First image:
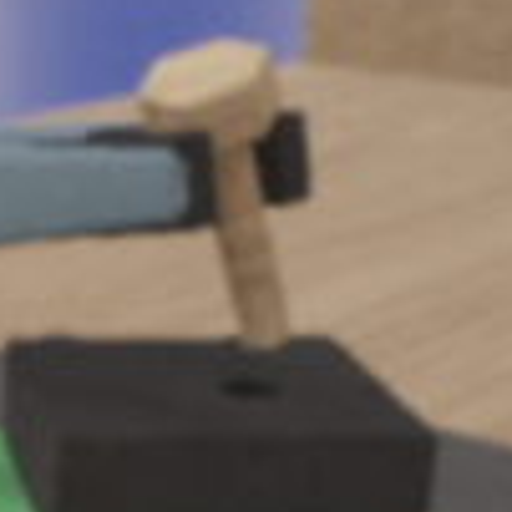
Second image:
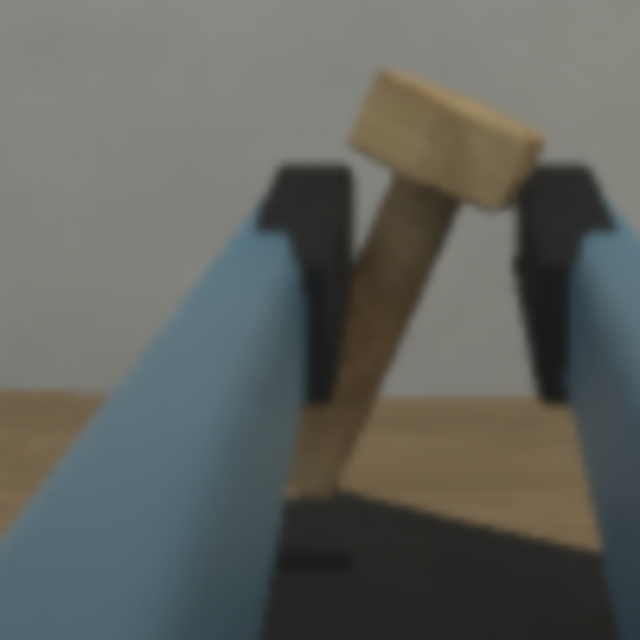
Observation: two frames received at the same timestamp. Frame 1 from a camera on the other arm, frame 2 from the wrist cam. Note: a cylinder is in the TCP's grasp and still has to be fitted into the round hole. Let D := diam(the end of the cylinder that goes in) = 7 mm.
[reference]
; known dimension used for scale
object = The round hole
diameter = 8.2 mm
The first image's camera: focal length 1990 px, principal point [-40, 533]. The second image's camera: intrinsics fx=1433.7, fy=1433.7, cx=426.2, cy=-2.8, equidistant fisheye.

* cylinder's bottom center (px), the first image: [266, 333]
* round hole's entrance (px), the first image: [249, 387]
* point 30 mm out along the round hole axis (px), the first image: [268, 169]
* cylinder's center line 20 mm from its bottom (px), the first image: [235, 206]
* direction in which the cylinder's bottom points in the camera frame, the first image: [0.29, 0.77, 0.57]
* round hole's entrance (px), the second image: [311, 559]
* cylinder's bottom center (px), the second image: [300, 479]
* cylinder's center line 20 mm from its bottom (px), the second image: [382, 294]
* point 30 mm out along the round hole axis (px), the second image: [309, 251]
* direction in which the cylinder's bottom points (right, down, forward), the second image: [-0.39, 0.92, 0.00]
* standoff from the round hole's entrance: 7.7 mm
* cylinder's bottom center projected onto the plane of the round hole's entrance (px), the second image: [301, 555]
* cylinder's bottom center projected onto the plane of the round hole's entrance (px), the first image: [261, 388]

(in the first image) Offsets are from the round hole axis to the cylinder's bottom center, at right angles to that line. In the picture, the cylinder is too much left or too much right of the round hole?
Too much right

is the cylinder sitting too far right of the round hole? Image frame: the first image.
yes

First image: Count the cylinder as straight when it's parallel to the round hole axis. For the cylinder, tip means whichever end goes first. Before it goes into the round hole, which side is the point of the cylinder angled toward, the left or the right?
It's angled toward the right.

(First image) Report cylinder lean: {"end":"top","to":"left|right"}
{"end":"top","to":"left"}

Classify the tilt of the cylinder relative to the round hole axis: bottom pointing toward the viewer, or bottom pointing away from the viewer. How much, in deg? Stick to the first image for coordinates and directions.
away, 18°

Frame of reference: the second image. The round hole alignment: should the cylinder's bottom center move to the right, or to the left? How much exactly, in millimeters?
right, 1.0 mm

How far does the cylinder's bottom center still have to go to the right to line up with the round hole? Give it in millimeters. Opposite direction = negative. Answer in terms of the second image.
1.0
